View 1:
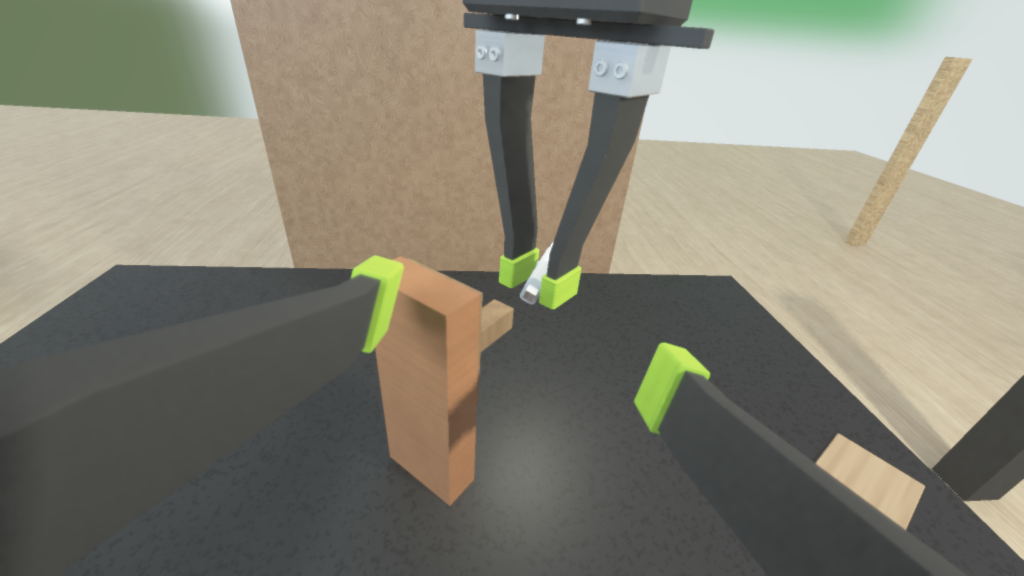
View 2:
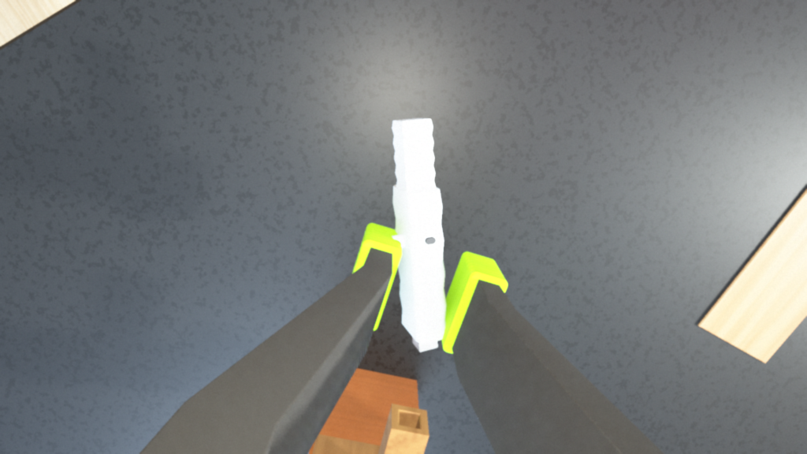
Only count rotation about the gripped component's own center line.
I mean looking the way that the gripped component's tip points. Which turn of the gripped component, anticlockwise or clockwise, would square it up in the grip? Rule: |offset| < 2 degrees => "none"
clockwise

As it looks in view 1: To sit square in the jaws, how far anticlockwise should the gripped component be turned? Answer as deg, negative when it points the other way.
19.8

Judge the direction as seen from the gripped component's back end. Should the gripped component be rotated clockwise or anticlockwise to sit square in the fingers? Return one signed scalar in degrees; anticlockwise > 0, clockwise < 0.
-19.8

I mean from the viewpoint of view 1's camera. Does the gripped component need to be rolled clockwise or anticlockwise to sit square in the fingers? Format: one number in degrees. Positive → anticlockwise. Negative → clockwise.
19.8
